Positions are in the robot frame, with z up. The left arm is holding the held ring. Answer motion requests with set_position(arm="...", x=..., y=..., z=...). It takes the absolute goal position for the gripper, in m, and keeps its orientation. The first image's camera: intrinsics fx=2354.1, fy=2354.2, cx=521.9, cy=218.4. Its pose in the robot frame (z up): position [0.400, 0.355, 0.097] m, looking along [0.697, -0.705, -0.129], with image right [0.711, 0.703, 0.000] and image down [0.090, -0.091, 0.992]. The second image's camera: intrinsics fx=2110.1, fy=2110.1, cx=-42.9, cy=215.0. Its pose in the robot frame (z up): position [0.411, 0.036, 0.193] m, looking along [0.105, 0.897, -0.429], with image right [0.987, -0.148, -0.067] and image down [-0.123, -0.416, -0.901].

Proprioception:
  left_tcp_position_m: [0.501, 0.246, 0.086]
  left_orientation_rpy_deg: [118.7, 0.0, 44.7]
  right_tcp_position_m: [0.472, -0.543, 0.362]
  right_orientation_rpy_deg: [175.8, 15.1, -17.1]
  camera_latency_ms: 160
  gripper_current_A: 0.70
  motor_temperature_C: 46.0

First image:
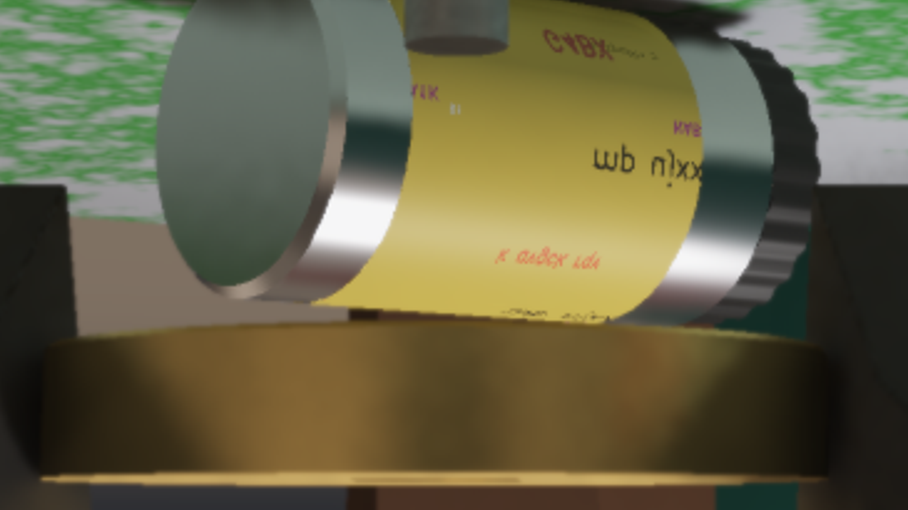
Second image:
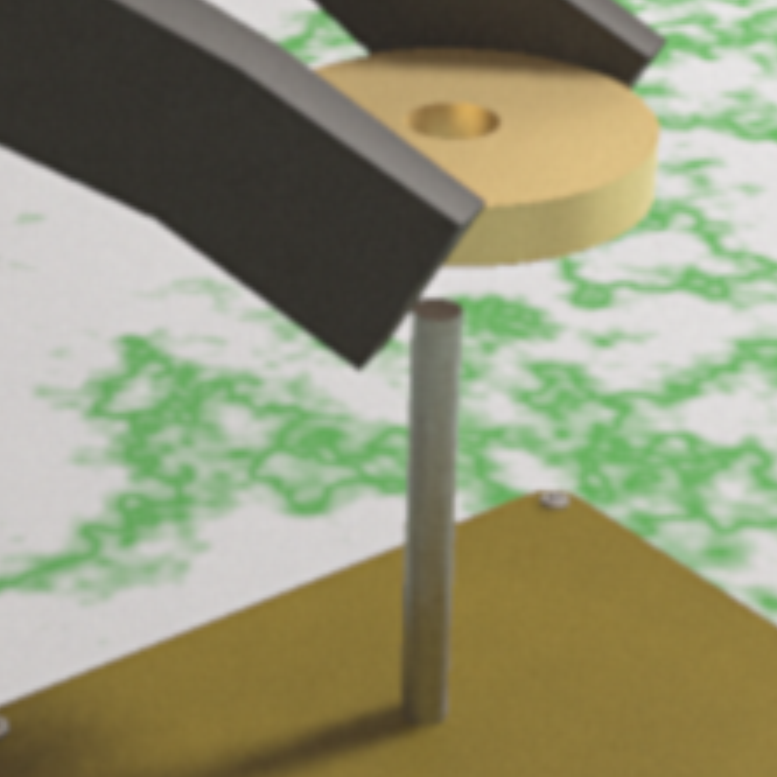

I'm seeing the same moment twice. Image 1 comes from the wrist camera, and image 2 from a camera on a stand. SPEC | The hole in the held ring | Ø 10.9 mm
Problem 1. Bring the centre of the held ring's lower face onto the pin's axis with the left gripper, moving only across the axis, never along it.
set_position(arm="left", x=0.501, y=0.248, z=0.086)
